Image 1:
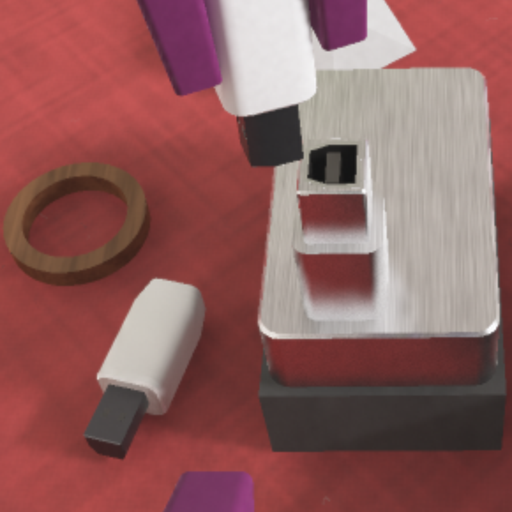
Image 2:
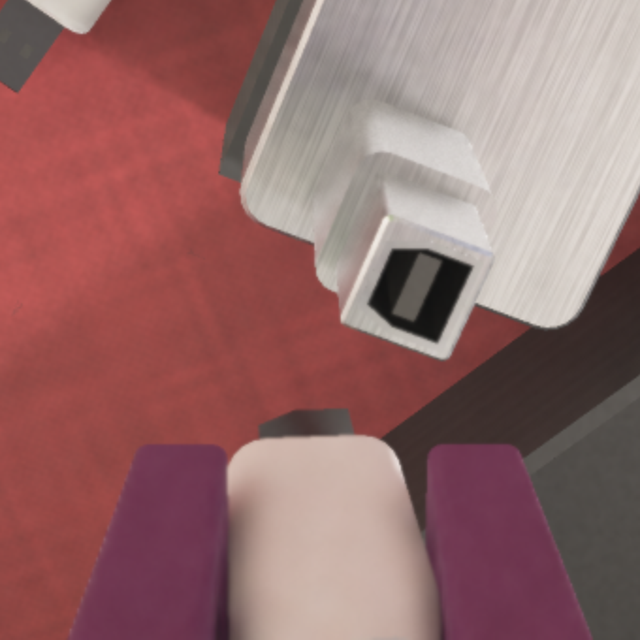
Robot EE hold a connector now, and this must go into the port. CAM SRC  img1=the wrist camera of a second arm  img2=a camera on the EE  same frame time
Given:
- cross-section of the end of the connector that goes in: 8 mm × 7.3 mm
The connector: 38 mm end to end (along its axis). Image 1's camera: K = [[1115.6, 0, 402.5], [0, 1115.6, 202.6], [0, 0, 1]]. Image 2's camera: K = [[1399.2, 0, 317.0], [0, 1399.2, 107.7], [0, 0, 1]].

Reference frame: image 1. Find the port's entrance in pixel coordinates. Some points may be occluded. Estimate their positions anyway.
(332, 164)

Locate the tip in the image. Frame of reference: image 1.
(270, 149)

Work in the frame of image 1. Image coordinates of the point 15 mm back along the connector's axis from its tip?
(259, 63)

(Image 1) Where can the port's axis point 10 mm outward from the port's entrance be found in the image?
(327, 120)

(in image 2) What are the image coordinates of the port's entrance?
(417, 290)

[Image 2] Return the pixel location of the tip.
(303, 454)

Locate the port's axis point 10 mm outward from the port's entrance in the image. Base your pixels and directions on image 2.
(428, 337)

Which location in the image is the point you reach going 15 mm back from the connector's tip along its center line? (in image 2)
(316, 541)

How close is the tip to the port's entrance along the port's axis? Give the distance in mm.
16 mm

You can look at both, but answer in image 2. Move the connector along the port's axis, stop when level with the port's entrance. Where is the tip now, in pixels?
(301, 368)

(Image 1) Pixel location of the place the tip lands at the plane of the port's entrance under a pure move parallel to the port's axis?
(283, 219)

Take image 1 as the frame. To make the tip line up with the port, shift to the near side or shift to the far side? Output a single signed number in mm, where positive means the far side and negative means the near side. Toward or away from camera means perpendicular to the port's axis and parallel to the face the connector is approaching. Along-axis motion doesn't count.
10

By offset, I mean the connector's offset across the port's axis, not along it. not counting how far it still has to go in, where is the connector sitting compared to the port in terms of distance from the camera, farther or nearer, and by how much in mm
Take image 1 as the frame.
nearer, 10 mm

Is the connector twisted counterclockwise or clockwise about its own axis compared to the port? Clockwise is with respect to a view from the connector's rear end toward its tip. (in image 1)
counterclockwise

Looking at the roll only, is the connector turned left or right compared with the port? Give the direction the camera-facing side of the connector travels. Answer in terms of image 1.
right

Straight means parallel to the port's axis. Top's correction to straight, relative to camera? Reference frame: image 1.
6° toward the camera.

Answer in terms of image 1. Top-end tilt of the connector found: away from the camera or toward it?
The top end is tilted 6° away from the camera.

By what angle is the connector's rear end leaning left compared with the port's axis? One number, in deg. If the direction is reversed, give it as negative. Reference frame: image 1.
-2

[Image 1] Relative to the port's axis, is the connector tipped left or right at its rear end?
right

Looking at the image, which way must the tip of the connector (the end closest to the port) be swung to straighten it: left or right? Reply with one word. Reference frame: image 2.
right

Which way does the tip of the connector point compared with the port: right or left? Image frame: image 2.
Left

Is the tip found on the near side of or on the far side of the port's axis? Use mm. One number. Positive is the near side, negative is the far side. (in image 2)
-6

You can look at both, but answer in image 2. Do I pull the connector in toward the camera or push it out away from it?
Pull it in toward the camera, 6 mm.
